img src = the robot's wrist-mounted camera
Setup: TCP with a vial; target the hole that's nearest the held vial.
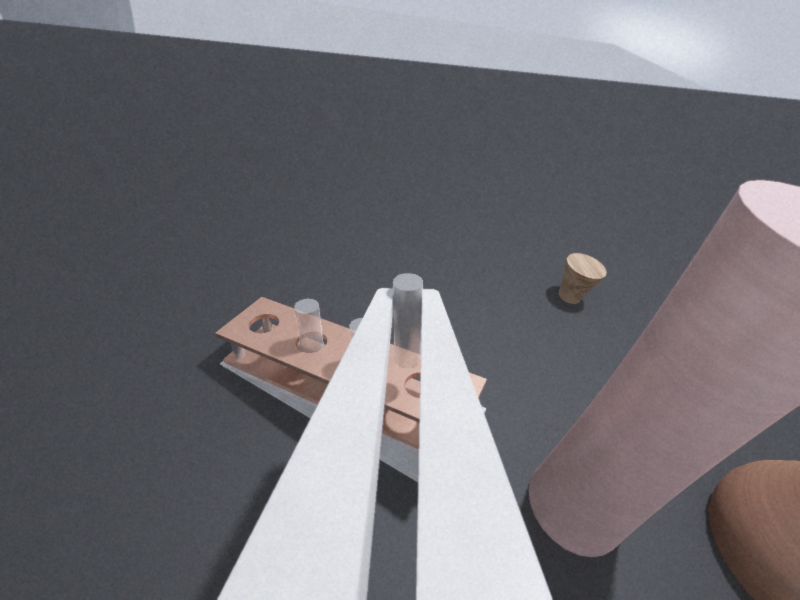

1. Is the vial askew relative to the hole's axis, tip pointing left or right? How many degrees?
right, 1°
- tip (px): [407, 359]
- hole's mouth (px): [421, 384]
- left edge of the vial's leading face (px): [395, 359]
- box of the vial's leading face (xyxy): [395, 351, 419, 368]
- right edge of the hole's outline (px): [438, 385]
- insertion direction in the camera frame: [-0.02, 0.80, 0.60]
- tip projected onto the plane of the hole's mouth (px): [406, 384]
